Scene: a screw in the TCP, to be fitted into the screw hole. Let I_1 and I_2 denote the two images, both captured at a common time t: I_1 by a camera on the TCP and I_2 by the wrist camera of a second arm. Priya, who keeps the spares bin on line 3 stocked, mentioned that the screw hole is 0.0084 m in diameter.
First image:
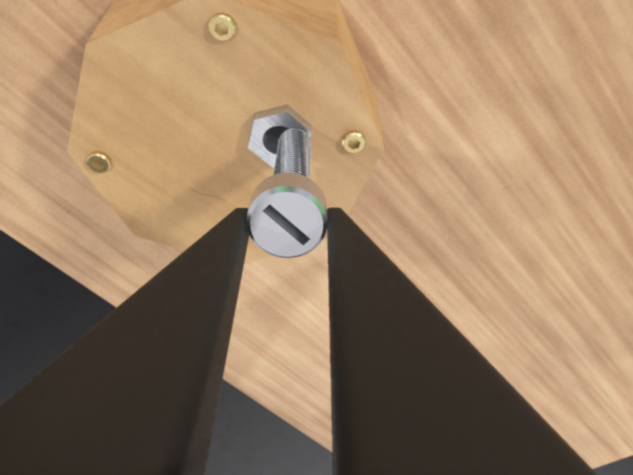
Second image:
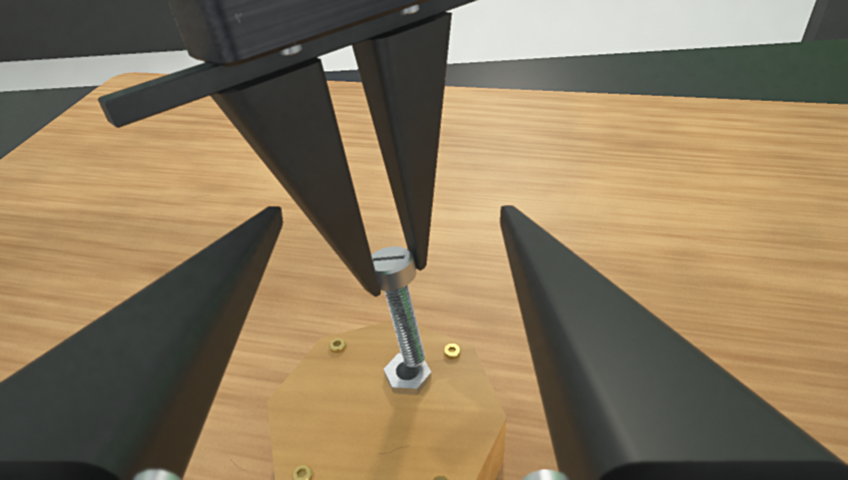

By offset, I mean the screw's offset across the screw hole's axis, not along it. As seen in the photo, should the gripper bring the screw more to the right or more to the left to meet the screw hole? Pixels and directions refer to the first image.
It should bring it more to the left.
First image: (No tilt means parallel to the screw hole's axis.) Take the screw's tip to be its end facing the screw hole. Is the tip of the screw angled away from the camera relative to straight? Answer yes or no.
yes
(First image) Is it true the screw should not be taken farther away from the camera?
No
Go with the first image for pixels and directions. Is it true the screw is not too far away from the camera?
Yes
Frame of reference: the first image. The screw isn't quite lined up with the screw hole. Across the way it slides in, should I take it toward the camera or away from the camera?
away
